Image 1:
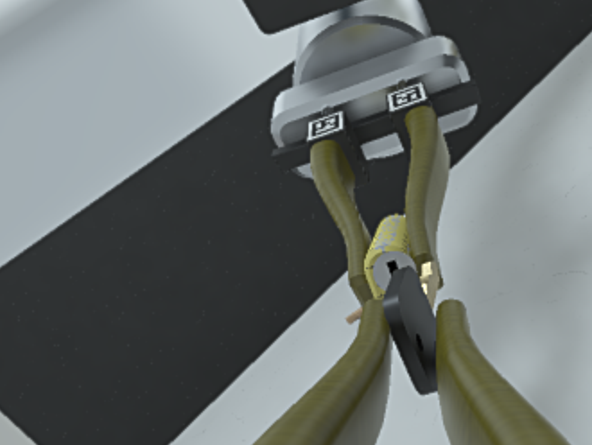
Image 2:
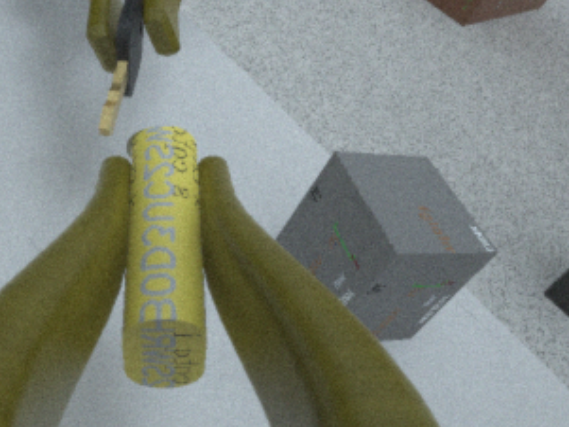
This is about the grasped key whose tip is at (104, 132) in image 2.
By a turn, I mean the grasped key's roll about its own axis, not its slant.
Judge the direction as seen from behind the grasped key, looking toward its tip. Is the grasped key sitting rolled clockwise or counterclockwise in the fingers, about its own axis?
Counterclockwise
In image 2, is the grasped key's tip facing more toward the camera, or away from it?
Toward
